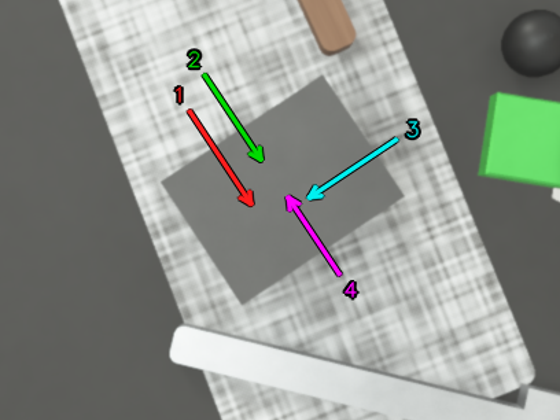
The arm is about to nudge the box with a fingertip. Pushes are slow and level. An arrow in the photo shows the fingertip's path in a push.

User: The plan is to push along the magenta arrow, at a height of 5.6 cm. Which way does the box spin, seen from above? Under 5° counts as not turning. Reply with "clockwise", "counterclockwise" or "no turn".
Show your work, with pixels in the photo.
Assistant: The push goes from (339, 274) to (288, 197).
In the photo, it goes mostly up.
The center of mass is at (280, 191).
The push's line passes through the center of mass.
Pushing up, through the center of mass, slides it with almost no turn.
Answer: no turn
